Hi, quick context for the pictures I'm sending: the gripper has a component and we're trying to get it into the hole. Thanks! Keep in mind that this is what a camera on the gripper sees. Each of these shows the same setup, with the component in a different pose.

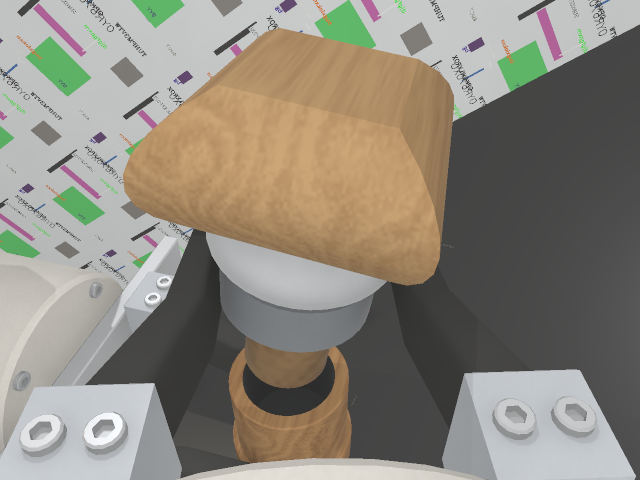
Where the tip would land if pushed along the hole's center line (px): [286, 367]

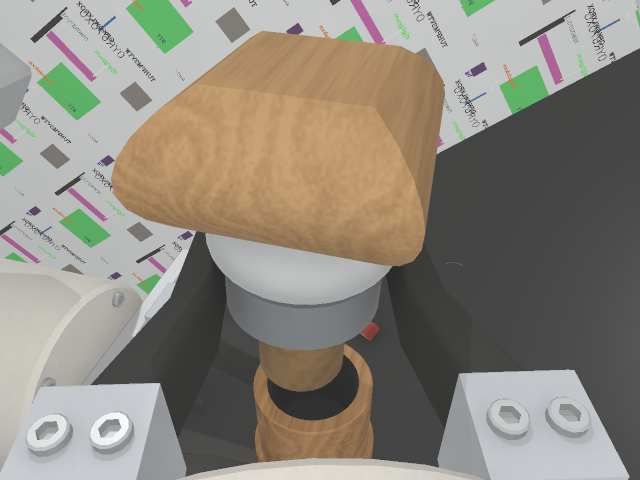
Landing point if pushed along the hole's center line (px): [302, 376]

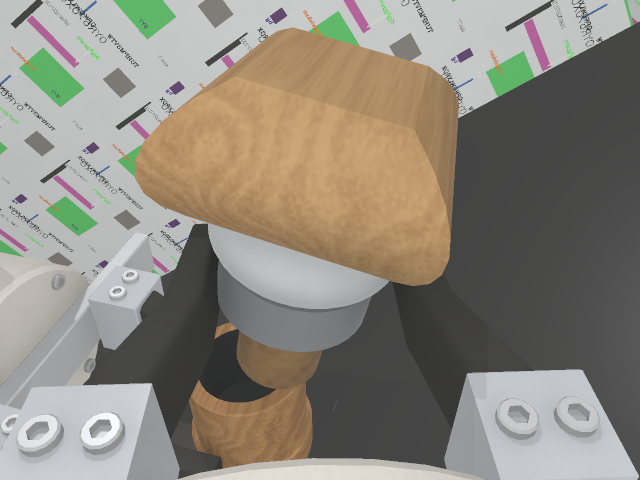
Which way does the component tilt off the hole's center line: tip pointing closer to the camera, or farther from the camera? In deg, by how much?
Farther, 2°
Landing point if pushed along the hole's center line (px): [277, 361]

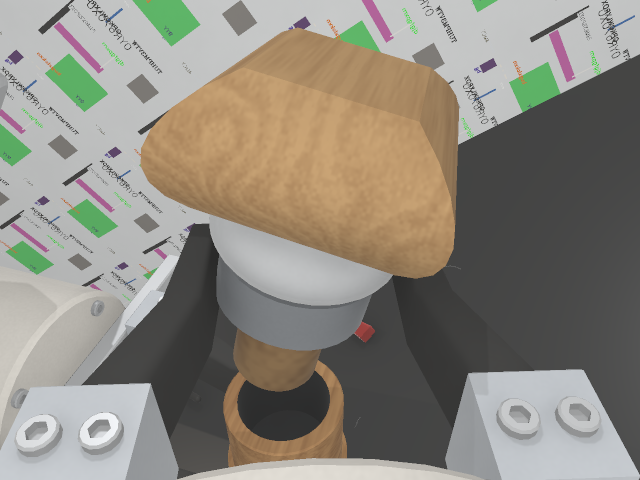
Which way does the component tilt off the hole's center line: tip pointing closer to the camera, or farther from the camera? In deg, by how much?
0°
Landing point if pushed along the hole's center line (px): [276, 384]
